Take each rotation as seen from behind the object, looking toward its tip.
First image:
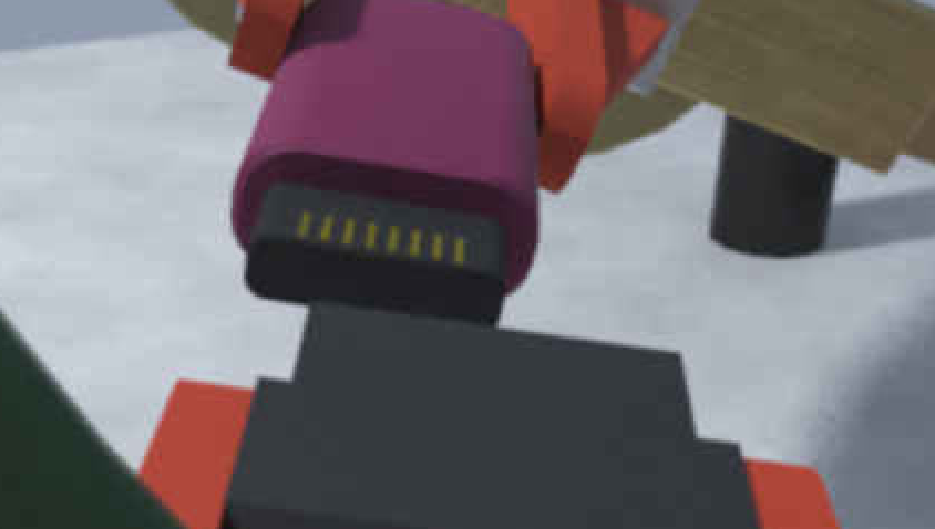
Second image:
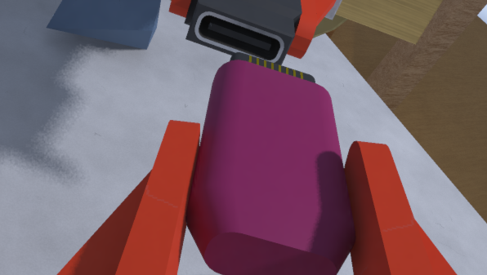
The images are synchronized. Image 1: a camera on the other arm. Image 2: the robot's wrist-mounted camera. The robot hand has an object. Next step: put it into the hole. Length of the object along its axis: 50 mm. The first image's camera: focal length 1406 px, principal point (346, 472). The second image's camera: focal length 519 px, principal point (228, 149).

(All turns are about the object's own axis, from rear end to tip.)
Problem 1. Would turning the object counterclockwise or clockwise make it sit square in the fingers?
counterclockwise
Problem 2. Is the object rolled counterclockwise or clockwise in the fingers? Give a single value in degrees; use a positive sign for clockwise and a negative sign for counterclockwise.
12
